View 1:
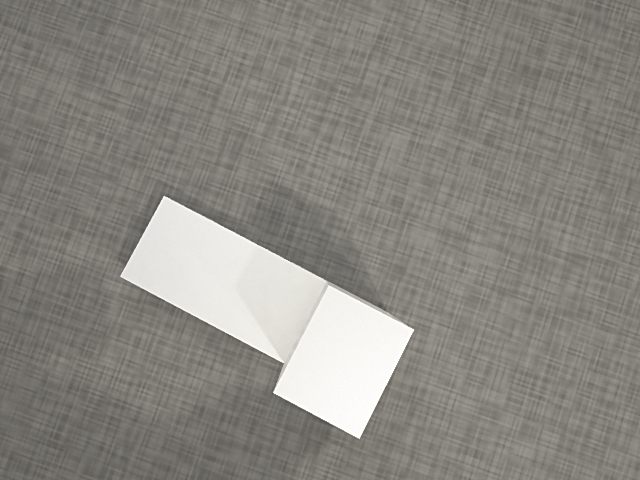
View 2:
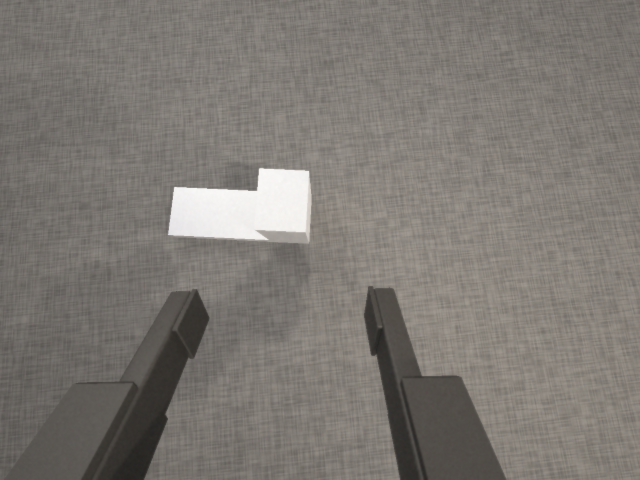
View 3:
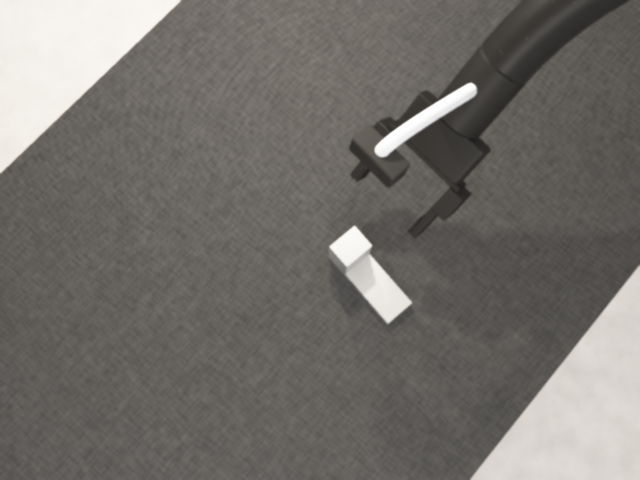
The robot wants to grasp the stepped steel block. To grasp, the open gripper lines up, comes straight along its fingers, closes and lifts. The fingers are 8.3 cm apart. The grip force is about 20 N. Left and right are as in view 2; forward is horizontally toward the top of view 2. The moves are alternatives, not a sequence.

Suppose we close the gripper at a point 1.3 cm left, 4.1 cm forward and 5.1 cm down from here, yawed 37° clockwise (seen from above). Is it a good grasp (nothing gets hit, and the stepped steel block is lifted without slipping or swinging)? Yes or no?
No

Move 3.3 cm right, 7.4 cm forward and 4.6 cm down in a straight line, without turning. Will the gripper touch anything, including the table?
Yes

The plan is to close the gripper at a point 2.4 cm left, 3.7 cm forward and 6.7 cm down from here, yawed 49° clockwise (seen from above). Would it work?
No.
